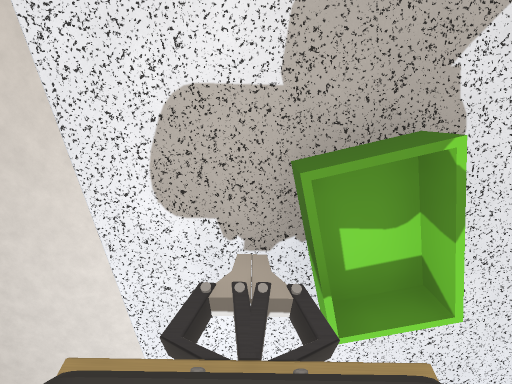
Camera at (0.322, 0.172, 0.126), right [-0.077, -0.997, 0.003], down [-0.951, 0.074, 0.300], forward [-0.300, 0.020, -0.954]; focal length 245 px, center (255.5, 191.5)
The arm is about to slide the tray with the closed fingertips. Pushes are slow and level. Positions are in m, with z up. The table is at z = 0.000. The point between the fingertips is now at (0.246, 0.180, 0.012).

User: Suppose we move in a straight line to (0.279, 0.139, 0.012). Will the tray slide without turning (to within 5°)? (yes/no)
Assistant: no

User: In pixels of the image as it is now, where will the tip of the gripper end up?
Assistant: (330, 201)

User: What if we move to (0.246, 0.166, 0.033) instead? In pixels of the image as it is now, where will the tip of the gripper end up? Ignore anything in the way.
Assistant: (282, 289)
